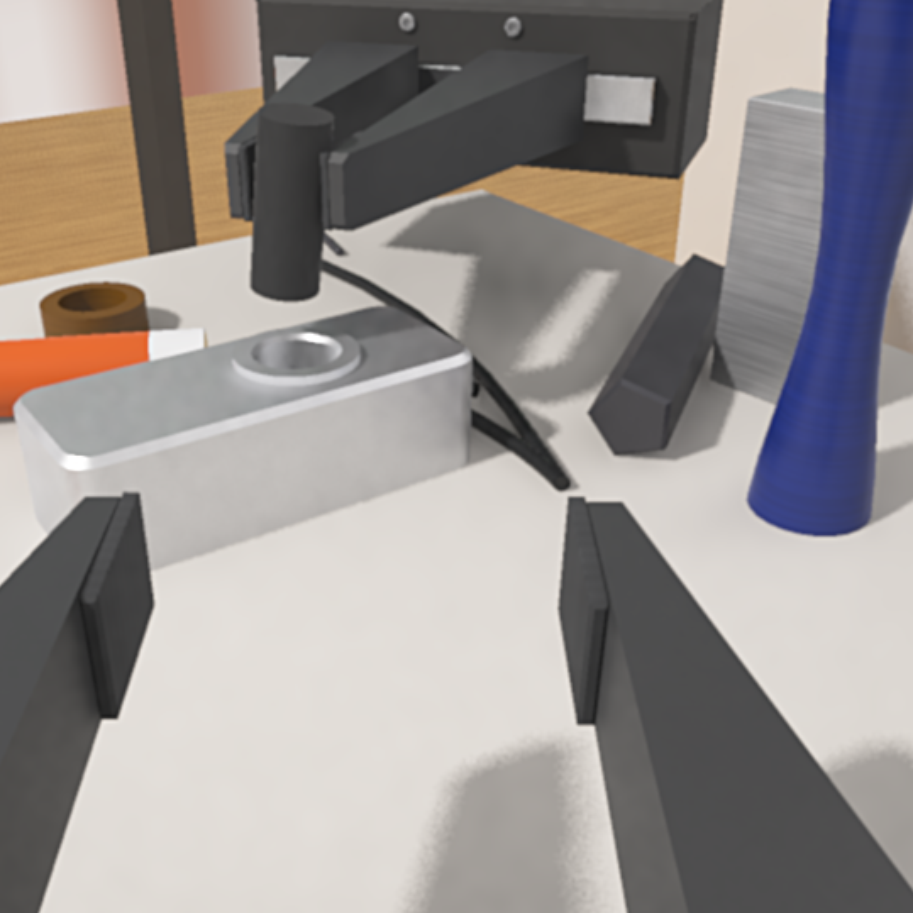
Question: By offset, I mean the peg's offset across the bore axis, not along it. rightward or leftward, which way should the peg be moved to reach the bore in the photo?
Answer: rightward
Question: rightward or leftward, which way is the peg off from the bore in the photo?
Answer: leftward
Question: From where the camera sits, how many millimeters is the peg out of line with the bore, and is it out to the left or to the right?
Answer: 2 mm, to the left
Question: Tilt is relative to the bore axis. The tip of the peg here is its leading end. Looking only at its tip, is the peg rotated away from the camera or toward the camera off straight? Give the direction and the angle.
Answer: Away from the camera, 4°
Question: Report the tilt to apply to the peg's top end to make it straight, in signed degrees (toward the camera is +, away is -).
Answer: -4°
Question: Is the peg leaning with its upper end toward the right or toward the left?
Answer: Its upper end is leaning toward the right.
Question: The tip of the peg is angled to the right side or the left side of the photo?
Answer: It is angled to the left side.
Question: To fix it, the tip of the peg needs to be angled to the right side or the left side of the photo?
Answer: It needs to be angled to the right side.
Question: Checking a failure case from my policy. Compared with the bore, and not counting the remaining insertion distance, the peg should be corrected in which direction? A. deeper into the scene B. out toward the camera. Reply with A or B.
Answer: B
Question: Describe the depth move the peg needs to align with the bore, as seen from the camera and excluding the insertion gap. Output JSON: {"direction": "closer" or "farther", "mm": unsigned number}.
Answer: {"direction": "closer", "mm": 10}
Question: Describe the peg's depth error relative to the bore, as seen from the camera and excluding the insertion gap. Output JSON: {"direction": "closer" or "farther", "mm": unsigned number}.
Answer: {"direction": "farther", "mm": 10}
